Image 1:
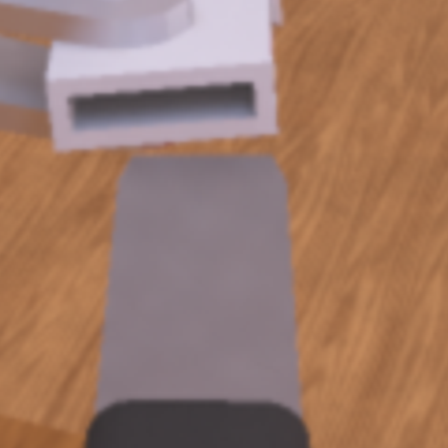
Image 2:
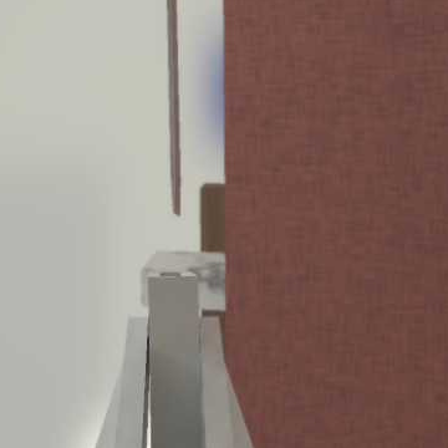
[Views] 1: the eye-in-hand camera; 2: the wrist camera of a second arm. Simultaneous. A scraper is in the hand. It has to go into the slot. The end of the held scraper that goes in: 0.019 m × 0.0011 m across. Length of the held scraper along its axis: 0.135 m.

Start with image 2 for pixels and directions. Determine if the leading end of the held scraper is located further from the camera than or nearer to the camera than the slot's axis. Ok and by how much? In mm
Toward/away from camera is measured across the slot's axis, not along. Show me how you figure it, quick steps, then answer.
Image 2: leading end at (176, 214), slot at (171, 274)
Image 1: leading end at (202, 156), slot at (162, 107)
Let g be the gap along the axis, d the offset away from image 2's camera, and s the offset to the right in image 2
s ≈ 1.4 mm
In image 2 it looks 12.6 mm out along the axis: 1.0 g + 0.03 d = 12.6
In image 1 it looks 5.0 mm across the axis (right is positive): 0.99 d + 0.12 s = 5.0
Solving: g = 12.5 mm, d = 4.9 mm
Final answer: Further, 4.9 mm
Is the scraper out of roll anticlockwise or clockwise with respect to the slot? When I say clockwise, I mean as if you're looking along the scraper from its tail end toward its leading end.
Clockwise
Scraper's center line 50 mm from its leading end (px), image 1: (199, 363)
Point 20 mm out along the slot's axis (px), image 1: (158, 173)
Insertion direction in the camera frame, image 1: [0.03, -0.42, 0.91]
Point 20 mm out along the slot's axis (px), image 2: (169, 177)
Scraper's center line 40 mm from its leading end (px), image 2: (172, 34)
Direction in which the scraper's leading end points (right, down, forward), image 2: [0.02, 0.99, -0.15]
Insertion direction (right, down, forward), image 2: [0.02, 0.99, -0.15]
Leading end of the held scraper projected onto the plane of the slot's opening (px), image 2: (178, 273)
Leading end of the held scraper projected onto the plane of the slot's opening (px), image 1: (203, 115)
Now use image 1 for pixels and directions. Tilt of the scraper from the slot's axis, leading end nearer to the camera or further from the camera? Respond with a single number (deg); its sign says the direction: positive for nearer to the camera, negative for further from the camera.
0
